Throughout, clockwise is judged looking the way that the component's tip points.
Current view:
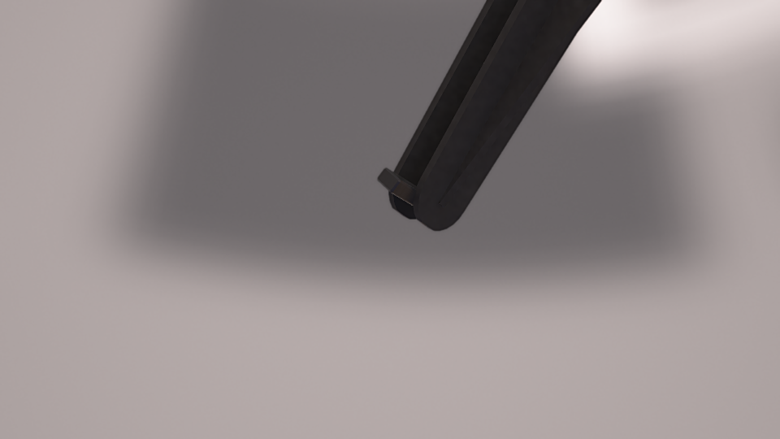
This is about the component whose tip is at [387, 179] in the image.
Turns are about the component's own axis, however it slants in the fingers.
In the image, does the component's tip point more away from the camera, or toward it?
toward

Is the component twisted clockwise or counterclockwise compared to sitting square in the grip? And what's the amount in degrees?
counterclockwise, 13.4°
